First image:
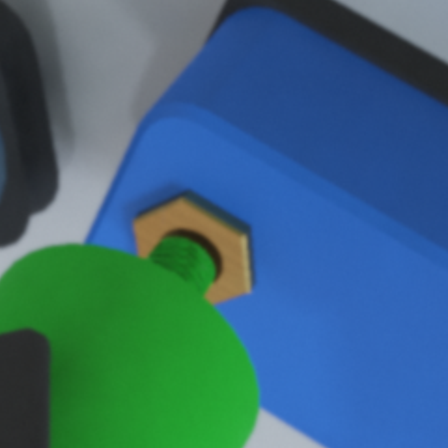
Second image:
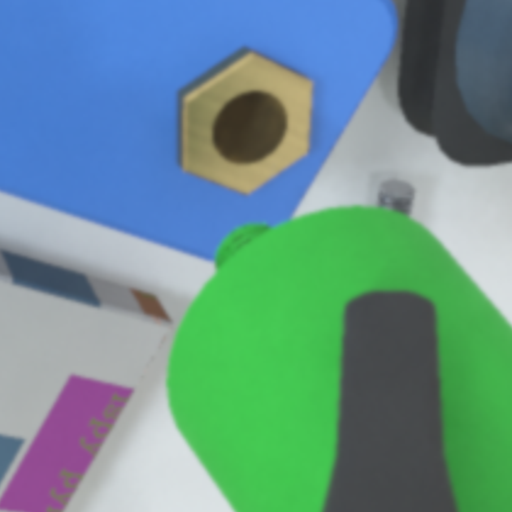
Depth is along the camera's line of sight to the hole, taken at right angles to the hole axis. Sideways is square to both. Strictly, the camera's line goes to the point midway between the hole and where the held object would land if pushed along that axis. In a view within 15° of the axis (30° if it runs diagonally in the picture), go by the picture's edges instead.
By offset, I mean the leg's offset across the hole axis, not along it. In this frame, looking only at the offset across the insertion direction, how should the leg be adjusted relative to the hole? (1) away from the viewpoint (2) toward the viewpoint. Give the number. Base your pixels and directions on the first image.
1

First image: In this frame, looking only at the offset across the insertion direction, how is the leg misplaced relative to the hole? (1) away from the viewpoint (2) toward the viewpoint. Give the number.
2

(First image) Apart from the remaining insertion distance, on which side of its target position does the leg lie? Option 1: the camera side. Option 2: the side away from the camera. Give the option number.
1
